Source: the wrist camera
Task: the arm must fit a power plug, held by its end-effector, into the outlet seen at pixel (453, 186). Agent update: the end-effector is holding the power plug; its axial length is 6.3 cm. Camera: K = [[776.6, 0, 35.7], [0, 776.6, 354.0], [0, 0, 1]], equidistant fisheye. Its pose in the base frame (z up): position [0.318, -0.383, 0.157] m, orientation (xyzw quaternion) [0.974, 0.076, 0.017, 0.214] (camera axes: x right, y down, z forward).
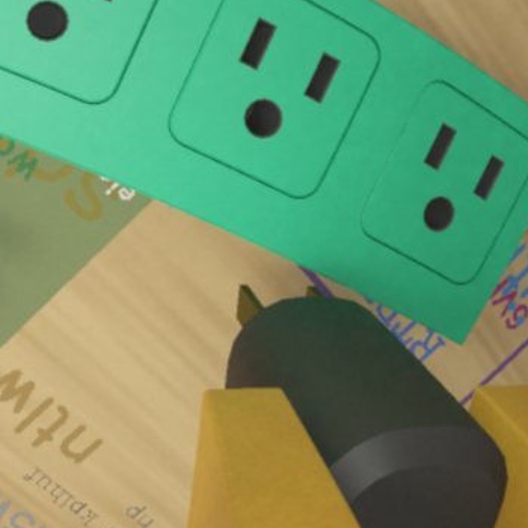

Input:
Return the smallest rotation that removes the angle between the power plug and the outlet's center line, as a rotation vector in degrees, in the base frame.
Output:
[0, 0, 0]
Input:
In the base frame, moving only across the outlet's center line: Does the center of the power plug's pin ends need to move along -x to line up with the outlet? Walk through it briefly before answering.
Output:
Move right ≈ 34.0 mm, along [0.99, 0.15, 0.00]
Move down in the image ≈ -27.5 mm, along [0.15, -0.99, 0.00]
x: 34.0 × 0.99 + -27.5 × 0.15 = 29.5 mm
So: no
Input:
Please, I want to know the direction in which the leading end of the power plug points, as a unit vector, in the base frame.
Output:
[0.00, 0.00, -1.00]
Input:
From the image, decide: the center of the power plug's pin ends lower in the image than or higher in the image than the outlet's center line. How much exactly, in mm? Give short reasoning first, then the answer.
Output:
Leading end at (271, 327), outlet at (453, 186)
Gap along the axis ≈ 2.2 mm
Pushed straight in, it lands at (268, 322)
Its miss has a component of 145.1 px down in the image
Scale that way ≈ 5.28 px/mm
Offset = 145.1 / 5.28 = 27.5 mm
So: lower, 27.5 mm
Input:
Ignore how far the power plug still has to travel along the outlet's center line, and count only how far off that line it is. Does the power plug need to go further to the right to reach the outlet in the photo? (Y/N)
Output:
Y
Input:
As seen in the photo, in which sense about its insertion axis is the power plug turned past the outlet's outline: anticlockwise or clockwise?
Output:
anticlockwise
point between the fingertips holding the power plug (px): (367, 465)
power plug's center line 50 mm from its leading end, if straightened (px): (374, 482)
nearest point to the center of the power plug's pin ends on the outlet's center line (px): (458, 189)
